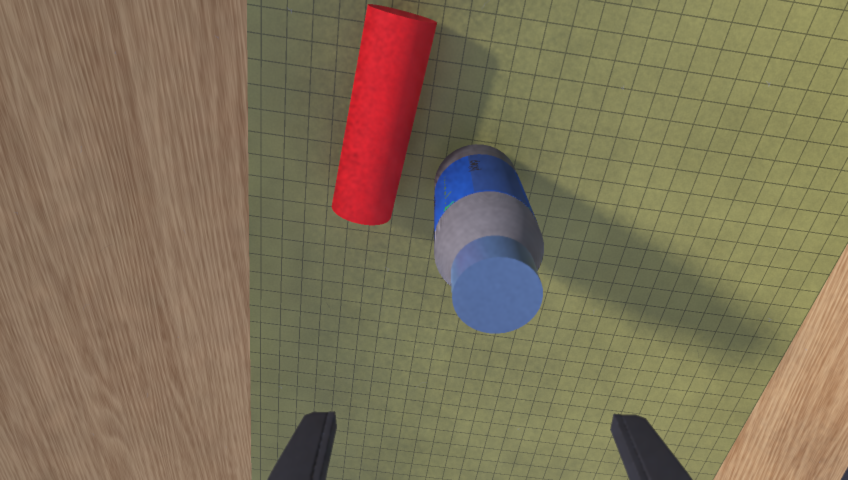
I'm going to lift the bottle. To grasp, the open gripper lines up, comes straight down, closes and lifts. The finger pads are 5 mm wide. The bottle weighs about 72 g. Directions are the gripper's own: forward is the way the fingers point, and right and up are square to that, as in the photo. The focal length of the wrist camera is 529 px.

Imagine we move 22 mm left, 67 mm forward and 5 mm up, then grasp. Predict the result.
A finger hits the bottle on the way in.

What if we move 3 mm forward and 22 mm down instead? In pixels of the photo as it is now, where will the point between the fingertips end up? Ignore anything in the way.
[469, 471]

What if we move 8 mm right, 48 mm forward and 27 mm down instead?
[484, 373]
